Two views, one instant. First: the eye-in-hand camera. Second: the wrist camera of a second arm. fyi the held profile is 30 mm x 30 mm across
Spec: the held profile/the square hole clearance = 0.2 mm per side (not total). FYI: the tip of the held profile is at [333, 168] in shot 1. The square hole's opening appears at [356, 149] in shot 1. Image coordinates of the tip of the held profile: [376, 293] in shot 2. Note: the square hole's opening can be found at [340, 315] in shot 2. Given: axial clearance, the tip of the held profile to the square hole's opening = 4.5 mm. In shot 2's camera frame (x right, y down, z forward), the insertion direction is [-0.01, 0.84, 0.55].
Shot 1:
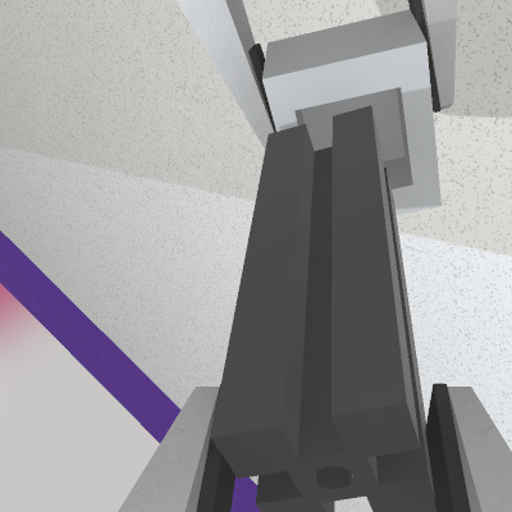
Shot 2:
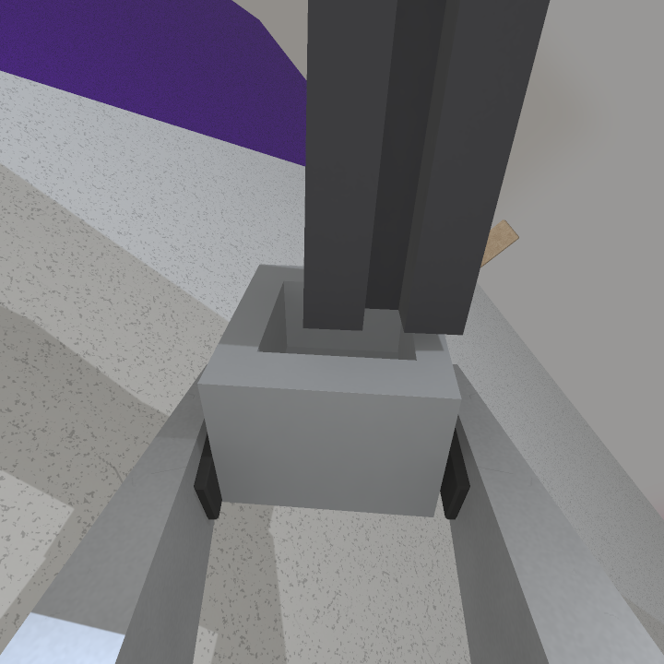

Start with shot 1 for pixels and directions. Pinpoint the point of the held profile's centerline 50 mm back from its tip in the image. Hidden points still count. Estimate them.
[333, 268]
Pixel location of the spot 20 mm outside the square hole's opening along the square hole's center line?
[361, 181]
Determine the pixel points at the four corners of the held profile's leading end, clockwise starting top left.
[268, 134], [371, 105], [393, 199], [300, 222]
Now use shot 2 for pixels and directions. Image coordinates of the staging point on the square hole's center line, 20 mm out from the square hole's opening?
[343, 226]
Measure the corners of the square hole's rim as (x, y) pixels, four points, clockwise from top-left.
[283, 281], [405, 286], [416, 360], [256, 351]
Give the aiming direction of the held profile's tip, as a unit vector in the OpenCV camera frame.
[-0.05, 0.84, 0.55]
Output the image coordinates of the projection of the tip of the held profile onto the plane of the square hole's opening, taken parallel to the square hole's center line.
[375, 311]
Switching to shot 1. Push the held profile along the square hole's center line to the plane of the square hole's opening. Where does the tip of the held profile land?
[333, 161]
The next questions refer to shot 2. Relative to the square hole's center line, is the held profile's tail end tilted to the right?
Yes
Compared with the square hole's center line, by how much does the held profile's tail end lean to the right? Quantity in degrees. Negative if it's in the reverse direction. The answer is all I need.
2
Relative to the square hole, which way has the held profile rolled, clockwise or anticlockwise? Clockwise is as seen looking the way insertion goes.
Anticlockwise
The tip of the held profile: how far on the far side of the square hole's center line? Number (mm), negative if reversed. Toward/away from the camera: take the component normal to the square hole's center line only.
2.2
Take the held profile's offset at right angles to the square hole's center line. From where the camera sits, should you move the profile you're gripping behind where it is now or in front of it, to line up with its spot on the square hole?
In front
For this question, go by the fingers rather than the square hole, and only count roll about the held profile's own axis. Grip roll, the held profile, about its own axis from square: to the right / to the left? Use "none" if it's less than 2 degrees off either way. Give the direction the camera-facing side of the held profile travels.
Right
